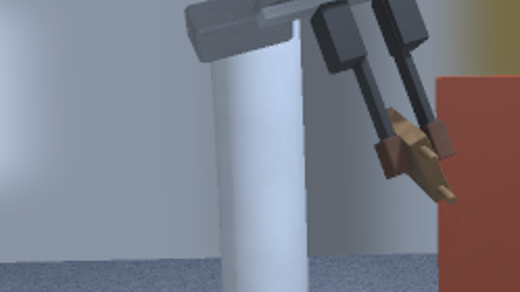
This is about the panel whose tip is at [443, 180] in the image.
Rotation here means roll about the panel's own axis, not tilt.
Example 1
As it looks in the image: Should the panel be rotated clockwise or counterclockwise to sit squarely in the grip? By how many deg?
clockwise, 14.6°
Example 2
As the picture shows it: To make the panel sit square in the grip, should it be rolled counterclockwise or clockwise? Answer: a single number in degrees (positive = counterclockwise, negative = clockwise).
-14.6
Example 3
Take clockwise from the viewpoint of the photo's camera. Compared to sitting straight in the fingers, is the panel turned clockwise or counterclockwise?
counterclockwise
